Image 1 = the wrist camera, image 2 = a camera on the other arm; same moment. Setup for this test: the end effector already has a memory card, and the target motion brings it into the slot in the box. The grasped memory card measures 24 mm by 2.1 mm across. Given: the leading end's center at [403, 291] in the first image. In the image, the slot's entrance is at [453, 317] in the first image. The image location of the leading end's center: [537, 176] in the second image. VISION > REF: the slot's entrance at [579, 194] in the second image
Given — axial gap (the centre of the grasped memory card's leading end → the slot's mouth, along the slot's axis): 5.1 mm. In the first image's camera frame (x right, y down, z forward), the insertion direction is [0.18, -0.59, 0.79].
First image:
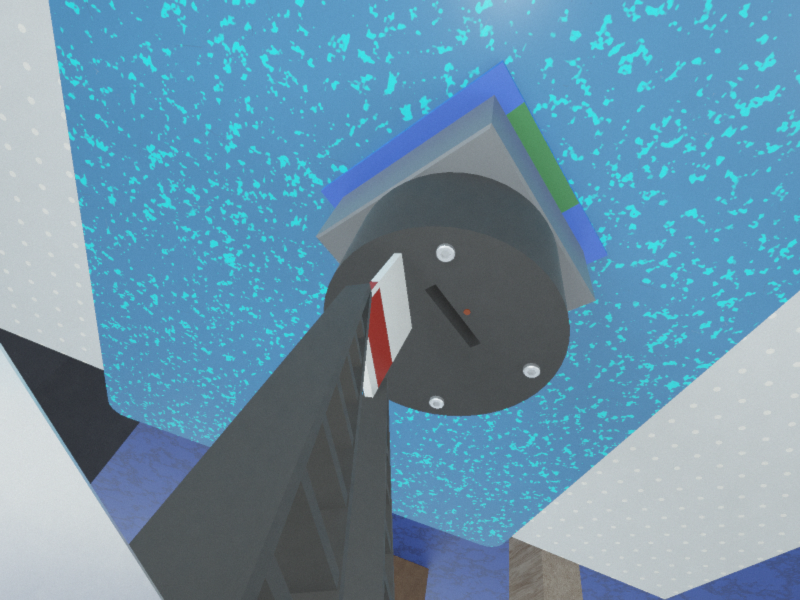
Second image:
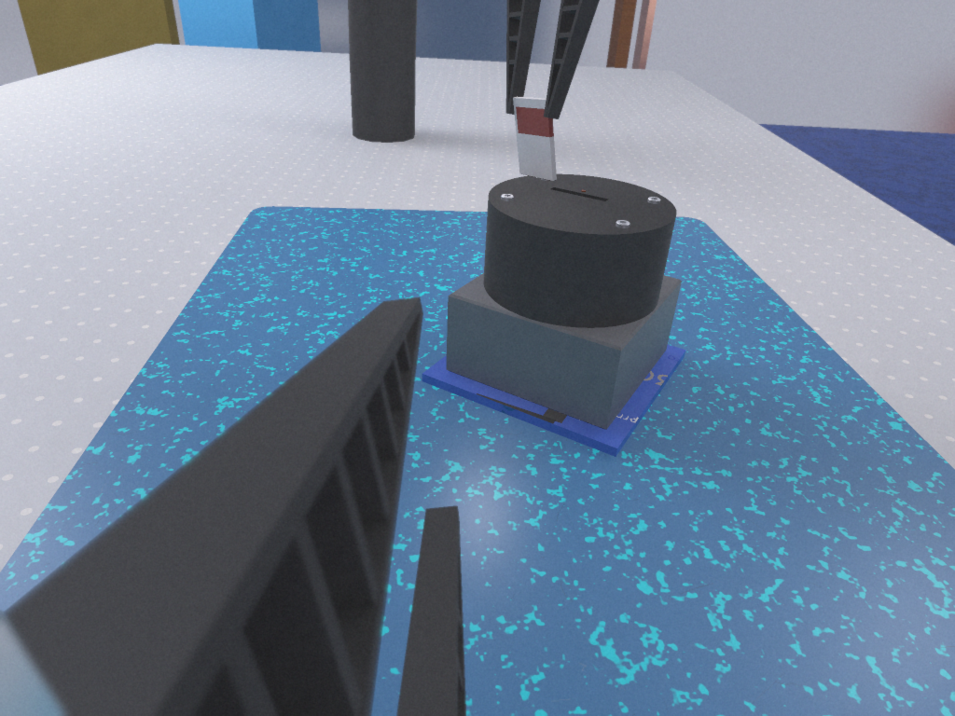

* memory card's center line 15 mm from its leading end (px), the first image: [385, 318]
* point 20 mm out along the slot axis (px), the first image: [446, 363]
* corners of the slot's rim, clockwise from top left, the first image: [424, 289], [435, 284], [481, 343], [470, 347]
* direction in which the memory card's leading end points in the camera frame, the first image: [0.31, -0.47, 0.83]
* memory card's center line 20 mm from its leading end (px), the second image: [533, 128]
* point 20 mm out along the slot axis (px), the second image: [585, 146]
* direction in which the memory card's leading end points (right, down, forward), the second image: [0.12, 0.88, 0.46]
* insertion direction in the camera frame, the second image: [-0.05, 0.85, 0.52]
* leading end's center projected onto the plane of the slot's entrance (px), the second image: [536, 188]
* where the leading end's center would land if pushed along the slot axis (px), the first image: [406, 281]
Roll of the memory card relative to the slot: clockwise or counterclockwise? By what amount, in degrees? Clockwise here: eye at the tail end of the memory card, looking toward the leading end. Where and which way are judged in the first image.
27.0° clockwise
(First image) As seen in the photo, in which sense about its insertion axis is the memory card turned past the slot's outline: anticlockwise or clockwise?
clockwise
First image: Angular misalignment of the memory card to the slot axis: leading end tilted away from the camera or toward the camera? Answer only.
away
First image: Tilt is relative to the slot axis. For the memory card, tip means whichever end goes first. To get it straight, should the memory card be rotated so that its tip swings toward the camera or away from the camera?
Toward the camera
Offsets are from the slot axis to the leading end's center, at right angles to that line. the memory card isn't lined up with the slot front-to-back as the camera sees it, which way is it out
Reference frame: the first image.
forward, toward the camera
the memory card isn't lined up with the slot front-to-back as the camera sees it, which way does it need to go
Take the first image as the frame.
back, away from the camera
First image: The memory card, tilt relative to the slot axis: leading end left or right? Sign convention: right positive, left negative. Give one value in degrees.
8.5
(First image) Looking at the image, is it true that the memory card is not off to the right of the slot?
Yes
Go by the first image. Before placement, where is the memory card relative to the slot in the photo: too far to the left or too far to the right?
It's too far to the left.
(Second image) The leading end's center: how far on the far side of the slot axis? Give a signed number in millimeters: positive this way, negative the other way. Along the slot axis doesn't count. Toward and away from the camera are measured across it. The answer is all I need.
2.5
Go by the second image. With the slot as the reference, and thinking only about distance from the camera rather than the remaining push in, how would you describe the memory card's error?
Further from the camera than the target
